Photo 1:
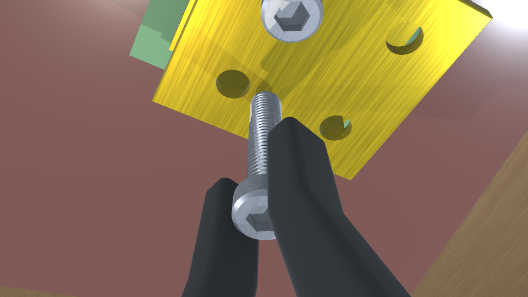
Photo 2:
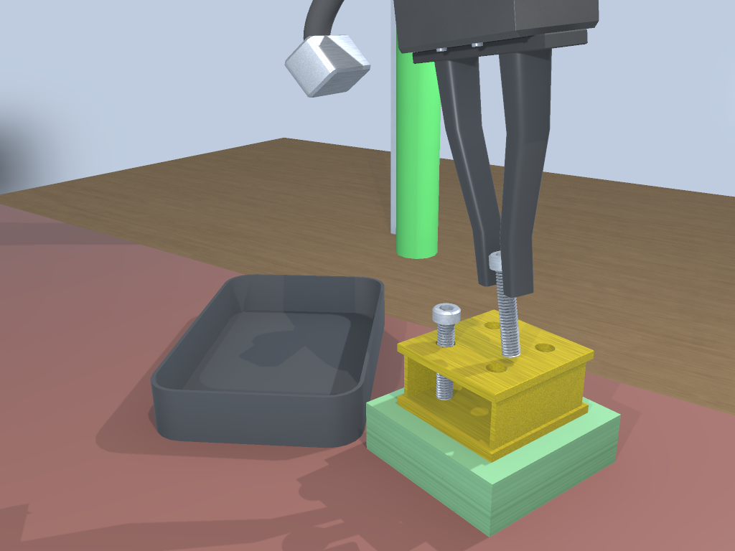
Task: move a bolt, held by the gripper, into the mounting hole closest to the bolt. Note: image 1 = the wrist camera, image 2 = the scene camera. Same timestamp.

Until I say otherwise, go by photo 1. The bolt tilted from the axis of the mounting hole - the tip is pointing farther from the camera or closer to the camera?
Farther
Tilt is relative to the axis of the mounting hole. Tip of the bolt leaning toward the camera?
No
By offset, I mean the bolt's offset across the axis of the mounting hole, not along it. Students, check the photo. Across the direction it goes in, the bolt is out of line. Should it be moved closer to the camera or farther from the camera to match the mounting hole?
Closer
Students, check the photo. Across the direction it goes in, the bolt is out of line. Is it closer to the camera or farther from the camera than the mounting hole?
Farther
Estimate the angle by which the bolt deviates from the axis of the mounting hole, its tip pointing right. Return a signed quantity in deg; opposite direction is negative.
-0.4
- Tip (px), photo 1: (265, 104)
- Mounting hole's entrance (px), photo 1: (233, 84)
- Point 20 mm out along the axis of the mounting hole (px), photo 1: (228, 122)
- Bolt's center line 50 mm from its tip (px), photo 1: (264, 203)
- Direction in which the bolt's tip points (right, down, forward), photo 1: [0.01, -0.55, 0.83]
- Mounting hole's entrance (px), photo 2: (496, 367)
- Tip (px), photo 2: (511, 354)
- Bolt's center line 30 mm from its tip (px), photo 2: (507, 300)
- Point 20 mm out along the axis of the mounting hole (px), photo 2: (498, 332)
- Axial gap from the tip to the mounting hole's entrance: 4 mm
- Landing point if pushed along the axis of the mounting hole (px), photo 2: (510, 361)
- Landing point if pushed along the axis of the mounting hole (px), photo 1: (266, 96)
